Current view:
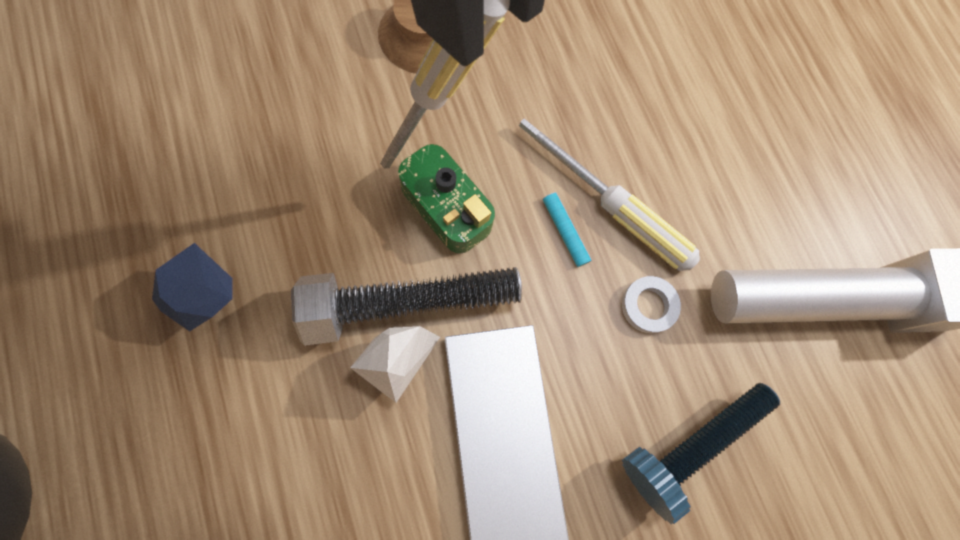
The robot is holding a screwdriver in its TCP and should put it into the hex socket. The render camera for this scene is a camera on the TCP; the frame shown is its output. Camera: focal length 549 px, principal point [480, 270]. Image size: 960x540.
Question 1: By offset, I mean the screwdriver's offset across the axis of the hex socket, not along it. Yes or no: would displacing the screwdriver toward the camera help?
Yes
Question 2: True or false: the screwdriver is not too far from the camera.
False
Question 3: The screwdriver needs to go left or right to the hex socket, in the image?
Right
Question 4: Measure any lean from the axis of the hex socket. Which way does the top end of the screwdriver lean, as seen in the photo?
Right
